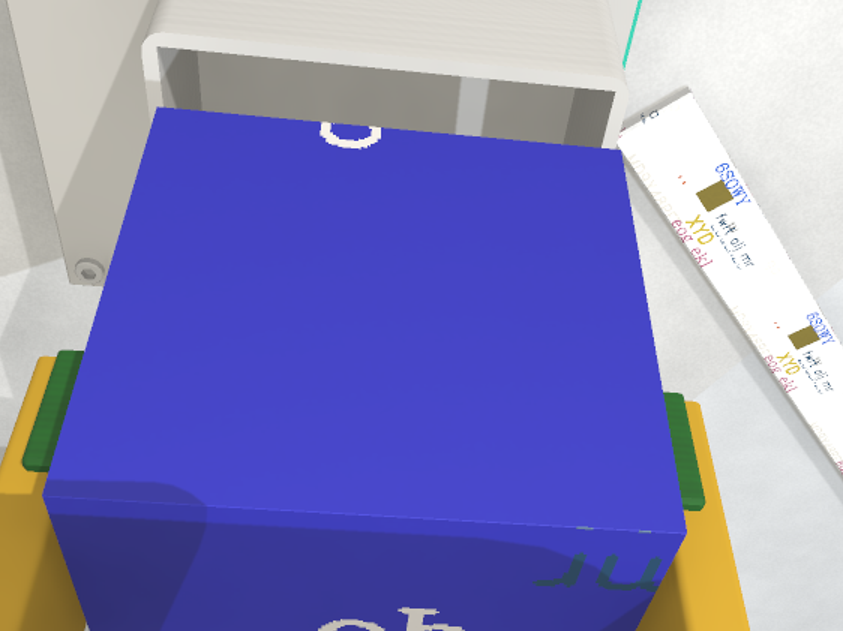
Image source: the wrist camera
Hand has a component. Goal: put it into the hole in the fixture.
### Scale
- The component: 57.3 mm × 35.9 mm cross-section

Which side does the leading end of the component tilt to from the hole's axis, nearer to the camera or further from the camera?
nearer

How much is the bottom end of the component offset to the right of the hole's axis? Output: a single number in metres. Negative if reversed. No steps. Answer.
0.001

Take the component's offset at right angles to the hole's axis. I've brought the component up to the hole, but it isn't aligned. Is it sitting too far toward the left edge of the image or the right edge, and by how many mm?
The right edge, 1 mm

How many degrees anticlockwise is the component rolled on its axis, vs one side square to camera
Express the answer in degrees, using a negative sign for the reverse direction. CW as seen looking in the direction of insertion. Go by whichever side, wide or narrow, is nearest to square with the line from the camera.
-1

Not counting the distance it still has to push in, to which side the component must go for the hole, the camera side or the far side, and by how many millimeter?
To the camera side, 2 mm.

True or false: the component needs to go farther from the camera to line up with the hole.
False

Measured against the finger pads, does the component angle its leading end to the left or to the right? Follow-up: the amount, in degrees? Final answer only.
0 degrees
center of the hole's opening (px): x=382, y=189
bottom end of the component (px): x=385, y=239
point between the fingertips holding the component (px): x=374, y=439
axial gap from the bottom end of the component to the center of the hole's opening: 0.008 m
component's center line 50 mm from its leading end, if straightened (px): x=369, y=540
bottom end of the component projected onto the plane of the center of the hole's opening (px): x=387, y=203
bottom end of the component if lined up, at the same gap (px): x=380, y=225
